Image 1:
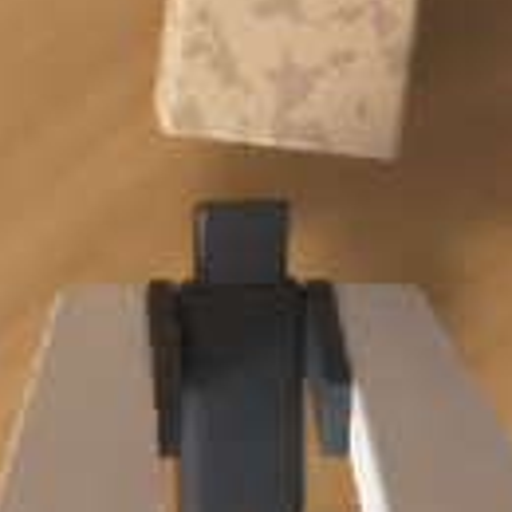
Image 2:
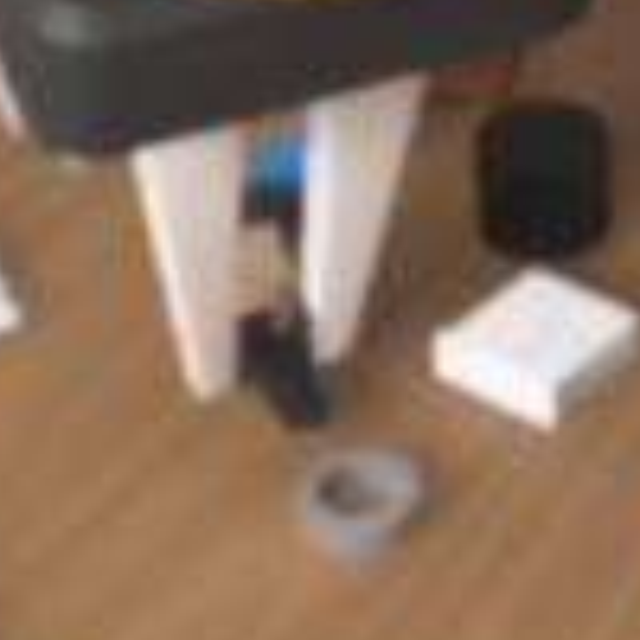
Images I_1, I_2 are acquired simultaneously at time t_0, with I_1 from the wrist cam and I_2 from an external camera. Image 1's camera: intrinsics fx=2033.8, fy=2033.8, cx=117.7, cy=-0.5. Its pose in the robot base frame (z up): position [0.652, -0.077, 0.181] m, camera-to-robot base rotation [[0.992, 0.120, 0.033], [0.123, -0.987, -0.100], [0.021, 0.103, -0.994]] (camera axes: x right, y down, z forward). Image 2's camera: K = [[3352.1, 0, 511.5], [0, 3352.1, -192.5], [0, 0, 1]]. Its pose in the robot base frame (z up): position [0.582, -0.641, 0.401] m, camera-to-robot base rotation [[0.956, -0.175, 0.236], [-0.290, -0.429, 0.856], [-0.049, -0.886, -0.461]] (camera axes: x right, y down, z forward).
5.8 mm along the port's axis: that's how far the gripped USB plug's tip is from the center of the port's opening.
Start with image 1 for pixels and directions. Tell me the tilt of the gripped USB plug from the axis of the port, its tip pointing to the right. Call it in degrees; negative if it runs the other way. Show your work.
Tip at [241, 202]
20 mm back along its center line: [239, 432]
If it were straight, that would be at [210, 432]
The difference has a component of 28.8 px to the right
At about 11.79 px/mm, that's 28.8 / 11.79 = 2.4 mm
Its tail end leans asin(2.4 / 20) = 7° that way, so its tip points to the left
Answer: -7
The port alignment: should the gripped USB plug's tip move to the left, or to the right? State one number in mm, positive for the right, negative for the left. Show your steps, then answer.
Tip at [241, 202], port at [272, 132]
Gap along the axis ≈ 5.8 mm
Pushed straight in, it lands at [250, 135]
Its miss has a component of 21.7 px to the left
Scale that way ≈ 11.88 px/mm
Offset = 21.7 / 11.88 = 1.8 mm
Answer: 1.8
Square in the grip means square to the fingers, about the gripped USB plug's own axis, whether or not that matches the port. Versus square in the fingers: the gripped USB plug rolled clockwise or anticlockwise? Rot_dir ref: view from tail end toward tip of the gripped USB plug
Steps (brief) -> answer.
Across its tip, its midline runs from [194, 205] to [287, 199]
Square in the fingers, that would run from [192, 202] to [289, 202]
So it's rolled about 14° clockwise
Answer: Clockwise
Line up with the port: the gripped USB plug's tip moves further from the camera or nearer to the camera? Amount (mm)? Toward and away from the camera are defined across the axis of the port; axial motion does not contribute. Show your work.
Image 1: tip at [241, 202], port at [272, 132]
Image 2: tip at [248, 325], port at [254, 317]
Let g be the gap along the axis, d the offset away from image 1's camera, and s the offset to the right in image 1
s ≈ -1.8 mm
In image 1 it looks 6.2 mm out along the axis: 0.99 g - 0.15 d = 6.2
In image 2 it looks 1.0 mm out along the axis: 0.6 g + 0.8 d + 0.09 s = 1.0
Solving: g = 5.8 mm, d = -2.9 mm
Answer: 2.9 mm further
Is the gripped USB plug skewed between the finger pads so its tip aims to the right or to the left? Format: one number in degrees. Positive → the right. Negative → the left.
0
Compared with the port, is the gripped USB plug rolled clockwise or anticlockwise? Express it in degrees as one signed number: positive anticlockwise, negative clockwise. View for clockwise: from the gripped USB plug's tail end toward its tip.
-14
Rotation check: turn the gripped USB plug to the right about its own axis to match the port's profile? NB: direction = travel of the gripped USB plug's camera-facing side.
No
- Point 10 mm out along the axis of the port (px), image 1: [257, 247]
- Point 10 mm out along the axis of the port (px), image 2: [265, 346]
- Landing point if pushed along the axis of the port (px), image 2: [242, 308]
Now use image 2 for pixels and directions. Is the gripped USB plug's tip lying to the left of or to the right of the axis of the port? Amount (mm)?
1.5 mm left
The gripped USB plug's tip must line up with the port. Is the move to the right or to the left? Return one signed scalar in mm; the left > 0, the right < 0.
-1.5
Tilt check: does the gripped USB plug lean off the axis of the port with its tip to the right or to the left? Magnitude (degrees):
7° left
